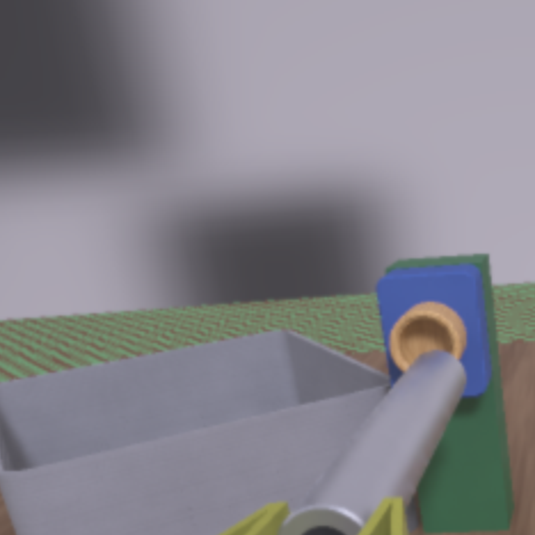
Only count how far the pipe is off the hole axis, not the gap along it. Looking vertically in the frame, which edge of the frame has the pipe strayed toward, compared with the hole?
The bottom edge
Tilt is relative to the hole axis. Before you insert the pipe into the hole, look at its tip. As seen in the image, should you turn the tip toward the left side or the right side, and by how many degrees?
The right side, 2 degrees
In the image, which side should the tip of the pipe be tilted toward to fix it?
Right
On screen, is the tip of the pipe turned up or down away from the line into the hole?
down
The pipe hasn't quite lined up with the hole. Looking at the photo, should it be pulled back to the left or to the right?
It should be pulled back to the left.
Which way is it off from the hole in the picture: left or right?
Right
